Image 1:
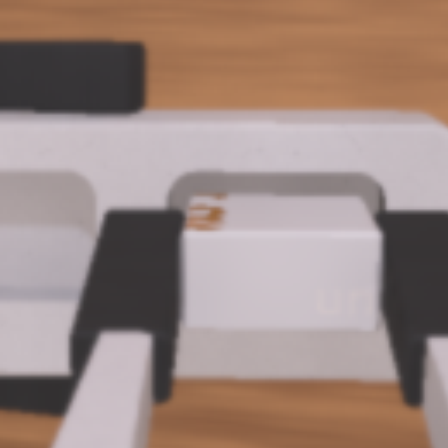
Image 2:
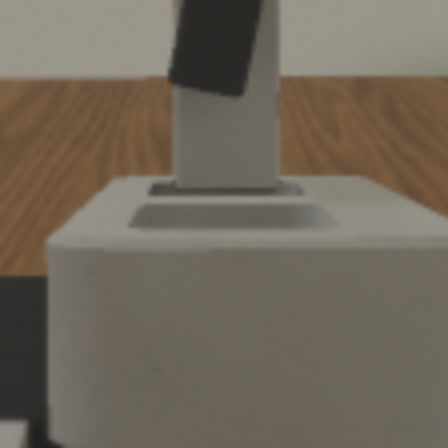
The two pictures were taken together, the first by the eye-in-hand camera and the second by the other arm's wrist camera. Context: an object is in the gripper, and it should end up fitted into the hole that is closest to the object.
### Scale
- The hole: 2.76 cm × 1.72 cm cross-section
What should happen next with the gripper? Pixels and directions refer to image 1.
It's lined up and straight, so guide it straight in.
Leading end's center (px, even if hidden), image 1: (275, 238)
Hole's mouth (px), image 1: (275, 238)
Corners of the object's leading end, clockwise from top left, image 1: (194, 198), (358, 199), (356, 278), (194, 277)
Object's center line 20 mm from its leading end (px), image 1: (280, 276)
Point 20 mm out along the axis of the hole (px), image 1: (280, 276)
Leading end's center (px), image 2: (225, 186)
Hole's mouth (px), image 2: (225, 187)
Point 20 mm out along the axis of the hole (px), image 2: (225, 11)
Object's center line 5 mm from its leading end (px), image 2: (225, 142)
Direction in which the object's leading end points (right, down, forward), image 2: [0.00, 1.00, 0.10]
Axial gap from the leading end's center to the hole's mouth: 0.2 mm
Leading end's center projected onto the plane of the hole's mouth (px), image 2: (225, 187)
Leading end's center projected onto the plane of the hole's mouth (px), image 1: (275, 238)
